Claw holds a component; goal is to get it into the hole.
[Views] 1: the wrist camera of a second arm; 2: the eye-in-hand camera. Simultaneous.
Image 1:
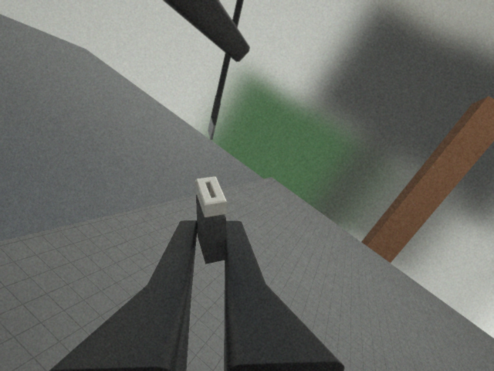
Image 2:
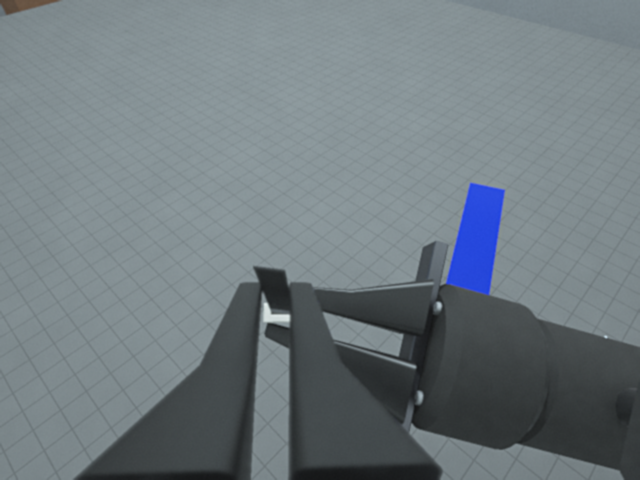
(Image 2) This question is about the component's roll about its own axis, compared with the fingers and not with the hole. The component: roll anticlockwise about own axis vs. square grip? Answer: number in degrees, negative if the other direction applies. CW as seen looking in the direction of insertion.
-8.6

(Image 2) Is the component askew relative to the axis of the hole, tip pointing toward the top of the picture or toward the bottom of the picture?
Down

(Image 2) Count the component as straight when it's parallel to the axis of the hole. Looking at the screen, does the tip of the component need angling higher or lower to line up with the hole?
Higher

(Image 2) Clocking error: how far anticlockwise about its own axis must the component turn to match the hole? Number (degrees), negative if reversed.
+8.1

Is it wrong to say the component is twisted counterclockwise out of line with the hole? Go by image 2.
Yes

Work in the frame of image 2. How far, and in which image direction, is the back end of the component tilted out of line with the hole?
4.5° to the left

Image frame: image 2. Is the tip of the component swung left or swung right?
It's swung right.
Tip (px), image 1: [210, 134]
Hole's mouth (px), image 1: [210, 188]
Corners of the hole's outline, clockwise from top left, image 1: [205, 181], [209, 181], [216, 196], [211, 197]
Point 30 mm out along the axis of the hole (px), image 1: [209, 92]
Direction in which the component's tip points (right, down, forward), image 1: [-0.26, 0.87, 0.42]
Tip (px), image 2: [282, 312]
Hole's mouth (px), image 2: [282, 312]
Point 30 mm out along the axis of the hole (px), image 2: [282, 312]
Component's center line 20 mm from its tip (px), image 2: [276, 294]
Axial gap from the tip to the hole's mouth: 18.1 mm
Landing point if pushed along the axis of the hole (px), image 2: [282, 312]
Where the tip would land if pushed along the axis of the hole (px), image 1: [210, 188]

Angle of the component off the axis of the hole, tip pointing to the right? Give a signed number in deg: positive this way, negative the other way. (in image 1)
-12.2

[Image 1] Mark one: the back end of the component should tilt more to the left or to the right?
left
